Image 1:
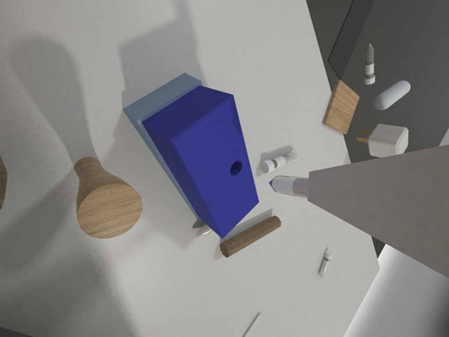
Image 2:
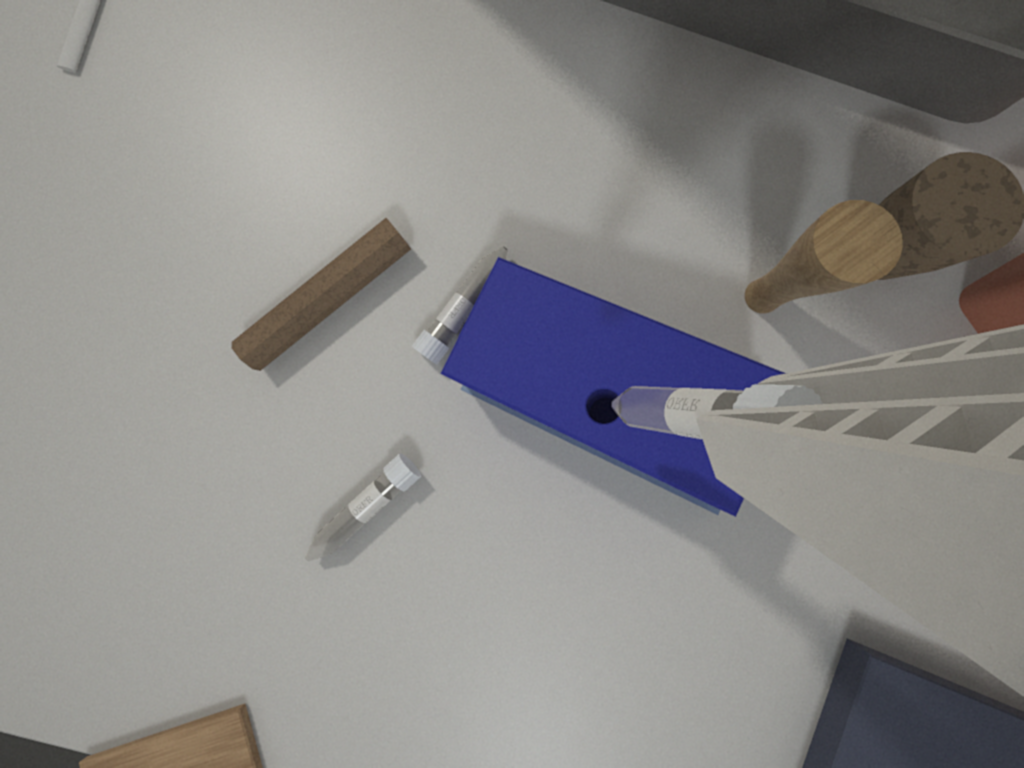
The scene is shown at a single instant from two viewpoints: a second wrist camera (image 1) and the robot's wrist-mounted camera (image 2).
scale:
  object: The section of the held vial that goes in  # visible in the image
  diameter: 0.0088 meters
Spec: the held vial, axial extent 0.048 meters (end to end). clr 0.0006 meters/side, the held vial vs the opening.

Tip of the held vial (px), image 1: (270, 182)
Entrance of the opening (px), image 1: (236, 168)
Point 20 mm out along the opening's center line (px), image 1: (261, 183)
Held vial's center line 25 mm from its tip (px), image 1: (303, 187)
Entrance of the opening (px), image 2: (603, 406)
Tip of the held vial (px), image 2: (615, 404)
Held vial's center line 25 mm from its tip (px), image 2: (690, 412)
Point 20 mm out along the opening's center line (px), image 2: (602, 397)
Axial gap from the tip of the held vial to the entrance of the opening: 26 mm
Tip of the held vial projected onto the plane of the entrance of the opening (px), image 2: (615, 414)
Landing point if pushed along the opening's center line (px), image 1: (236, 163)
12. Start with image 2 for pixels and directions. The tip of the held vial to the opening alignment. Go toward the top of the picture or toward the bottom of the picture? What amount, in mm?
Up, 2 mm
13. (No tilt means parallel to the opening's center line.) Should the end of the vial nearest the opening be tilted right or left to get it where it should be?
right
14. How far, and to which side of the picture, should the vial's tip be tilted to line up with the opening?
32° to the right
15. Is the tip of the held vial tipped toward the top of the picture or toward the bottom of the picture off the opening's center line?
Up
